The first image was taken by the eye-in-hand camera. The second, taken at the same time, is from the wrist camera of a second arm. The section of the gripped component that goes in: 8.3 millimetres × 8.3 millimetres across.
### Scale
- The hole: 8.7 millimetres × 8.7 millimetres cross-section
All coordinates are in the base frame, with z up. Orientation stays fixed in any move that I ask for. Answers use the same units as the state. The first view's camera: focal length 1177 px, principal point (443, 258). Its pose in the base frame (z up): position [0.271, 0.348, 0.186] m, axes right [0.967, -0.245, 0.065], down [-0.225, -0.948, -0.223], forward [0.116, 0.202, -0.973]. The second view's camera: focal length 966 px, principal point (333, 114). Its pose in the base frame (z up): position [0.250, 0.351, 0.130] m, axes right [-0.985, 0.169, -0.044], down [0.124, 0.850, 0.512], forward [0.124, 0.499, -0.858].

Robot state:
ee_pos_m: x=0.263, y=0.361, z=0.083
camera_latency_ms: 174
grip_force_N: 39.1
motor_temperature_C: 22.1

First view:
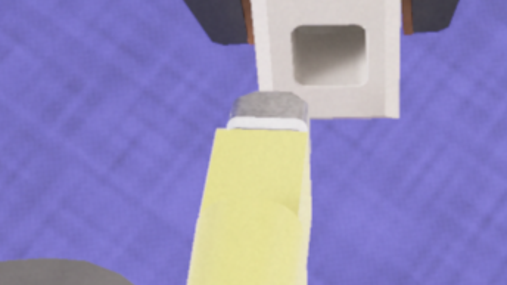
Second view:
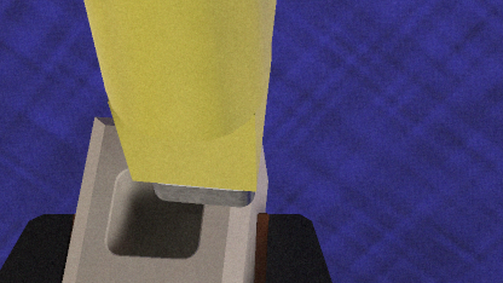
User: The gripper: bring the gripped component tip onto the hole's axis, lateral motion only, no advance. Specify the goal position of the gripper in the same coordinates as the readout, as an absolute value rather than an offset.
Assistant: x=0.269, y=0.360, z=0.083
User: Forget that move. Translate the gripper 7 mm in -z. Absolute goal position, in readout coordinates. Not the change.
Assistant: x=0.263, y=0.361, z=0.076
